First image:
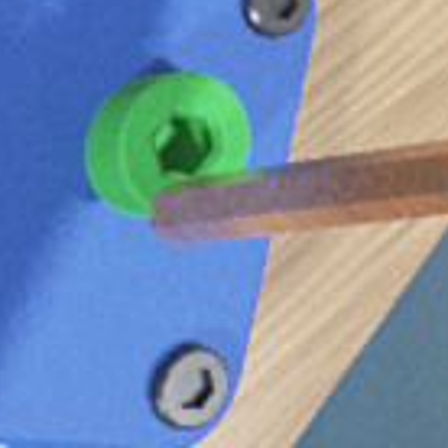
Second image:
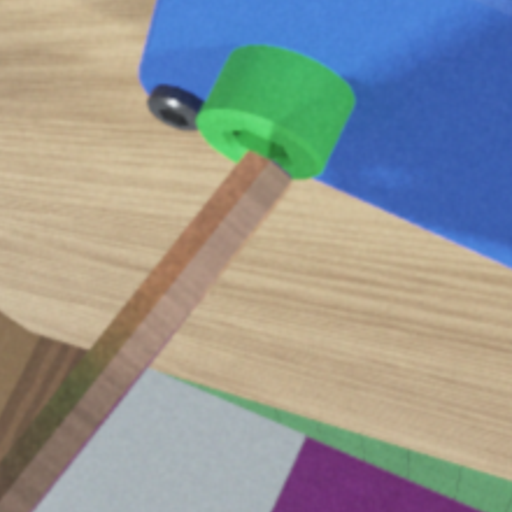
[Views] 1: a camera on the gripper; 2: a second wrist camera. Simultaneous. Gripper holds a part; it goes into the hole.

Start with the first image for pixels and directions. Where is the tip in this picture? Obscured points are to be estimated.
(171, 212)

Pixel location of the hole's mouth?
(187, 143)

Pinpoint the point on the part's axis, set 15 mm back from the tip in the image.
(297, 196)

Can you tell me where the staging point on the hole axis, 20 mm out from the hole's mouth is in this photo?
(306, 137)

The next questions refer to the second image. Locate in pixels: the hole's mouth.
(256, 148)

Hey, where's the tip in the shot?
(271, 166)

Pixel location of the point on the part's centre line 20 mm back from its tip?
(123, 352)

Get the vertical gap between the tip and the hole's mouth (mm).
3.2

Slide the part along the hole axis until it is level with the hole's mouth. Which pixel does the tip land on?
(287, 134)

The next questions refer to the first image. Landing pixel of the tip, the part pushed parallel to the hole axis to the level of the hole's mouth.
(154, 212)

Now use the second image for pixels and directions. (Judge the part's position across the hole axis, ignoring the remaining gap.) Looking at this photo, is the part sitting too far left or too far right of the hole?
It's sitting too far right.

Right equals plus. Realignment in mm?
-1.8 mm

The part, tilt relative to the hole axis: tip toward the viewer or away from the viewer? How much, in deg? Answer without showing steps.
6 degrees toward

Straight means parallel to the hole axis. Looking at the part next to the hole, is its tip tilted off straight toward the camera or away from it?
Its tip is tilted off toward the camera.

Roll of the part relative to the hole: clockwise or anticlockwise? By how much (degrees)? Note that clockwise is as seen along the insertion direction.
22 degrees clockwise

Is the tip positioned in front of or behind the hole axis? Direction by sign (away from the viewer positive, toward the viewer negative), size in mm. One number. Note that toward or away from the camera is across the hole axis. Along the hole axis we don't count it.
-5.7

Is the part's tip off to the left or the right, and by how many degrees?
The right, 12°

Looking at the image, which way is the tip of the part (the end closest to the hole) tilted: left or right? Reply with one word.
right

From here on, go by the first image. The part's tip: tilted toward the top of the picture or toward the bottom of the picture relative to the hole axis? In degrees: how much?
5 degrees down

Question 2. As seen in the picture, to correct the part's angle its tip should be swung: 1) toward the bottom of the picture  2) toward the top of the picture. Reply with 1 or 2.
2
